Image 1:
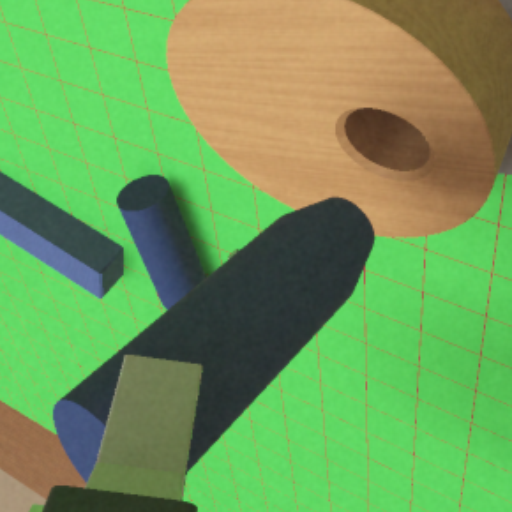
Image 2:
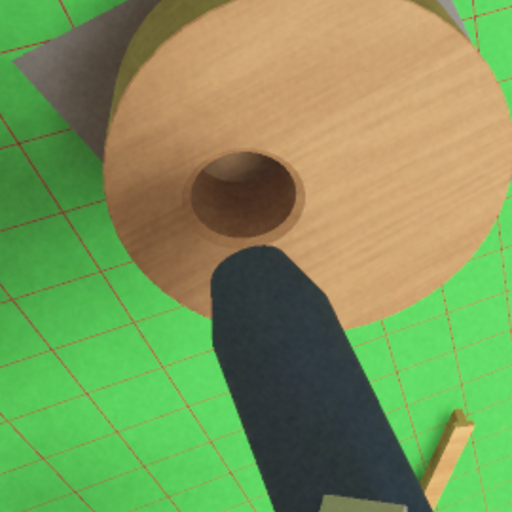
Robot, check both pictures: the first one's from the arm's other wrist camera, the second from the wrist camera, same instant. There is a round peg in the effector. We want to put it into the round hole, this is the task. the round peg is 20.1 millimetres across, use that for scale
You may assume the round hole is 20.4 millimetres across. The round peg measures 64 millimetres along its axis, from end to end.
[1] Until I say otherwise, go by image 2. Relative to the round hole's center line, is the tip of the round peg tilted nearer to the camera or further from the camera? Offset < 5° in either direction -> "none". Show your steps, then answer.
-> If it were straight, the round peg would be seen about 36° from end-on
It's seen about 53° from end-on
Its tail end leans 53 - 36 = 17° further from the camera, so its tip points nearer to the camera
Final answer: Nearer
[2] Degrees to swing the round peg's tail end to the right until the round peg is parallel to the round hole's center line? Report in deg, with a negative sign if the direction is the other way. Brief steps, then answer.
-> Tip at (249, 271)
30 mm back along its center line: (310, 412)
If it were straight, that would be at (262, 392)
The difference has a component of 46.8 px to the right
At about 6.86 px/mm, that's 46.8 / 6.86 = 6.8 mm
Its tail end leans asin(6.8 / 30) = 13° that way, so its tip points to the left
Final answer: -13
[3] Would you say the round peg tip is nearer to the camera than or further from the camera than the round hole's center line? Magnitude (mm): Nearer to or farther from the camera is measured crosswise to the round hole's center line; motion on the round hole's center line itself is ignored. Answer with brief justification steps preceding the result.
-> Image 2: tip at (249, 271), round hole at (245, 200)
Image 1: tip at (345, 226), round hole at (383, 145)
Let g be the gap along the axis, d the offset away from image 2's camera, and s the offset to the right in image 2
s ≈ -0.5 mm
In image 2 it looks 12.7 mm out along the axis: 0.52 g + 0.85 d = 12.7
In image 1 it looks 18.2 mm out along the axis: 0.81 g - 0.58 d + 0.07 s = 18.2
Solving: g = 23.1 mm, d = 0.8 mm
Final answer: Further, 0.8 mm
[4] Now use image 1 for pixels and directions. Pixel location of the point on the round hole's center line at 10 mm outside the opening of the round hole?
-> (367, 179)
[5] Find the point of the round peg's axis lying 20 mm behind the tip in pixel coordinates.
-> (286, 282)
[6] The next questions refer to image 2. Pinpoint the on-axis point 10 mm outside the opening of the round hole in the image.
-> (248, 227)
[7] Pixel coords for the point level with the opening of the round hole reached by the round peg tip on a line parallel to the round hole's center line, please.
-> (242, 203)
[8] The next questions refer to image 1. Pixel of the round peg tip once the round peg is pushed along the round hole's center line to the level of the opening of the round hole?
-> (386, 144)
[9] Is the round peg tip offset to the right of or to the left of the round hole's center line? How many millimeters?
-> Right, 0.4 mm
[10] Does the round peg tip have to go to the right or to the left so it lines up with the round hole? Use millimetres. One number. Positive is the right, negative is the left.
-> -0.4
